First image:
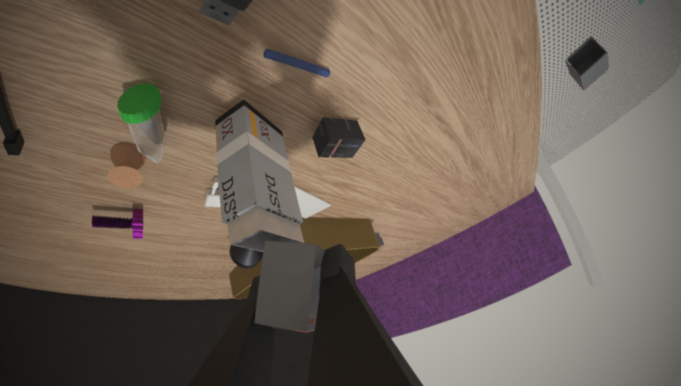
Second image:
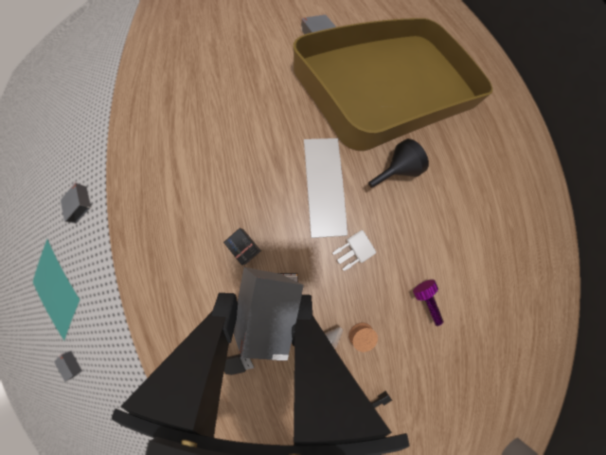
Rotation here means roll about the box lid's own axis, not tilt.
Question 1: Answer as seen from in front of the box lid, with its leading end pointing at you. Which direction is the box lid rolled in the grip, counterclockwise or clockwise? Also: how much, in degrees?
Counterclockwise, 13°
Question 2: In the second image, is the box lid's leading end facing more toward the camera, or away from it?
Away
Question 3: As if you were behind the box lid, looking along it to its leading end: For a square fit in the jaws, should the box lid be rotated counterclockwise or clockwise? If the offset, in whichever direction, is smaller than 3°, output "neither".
Counterclockwise
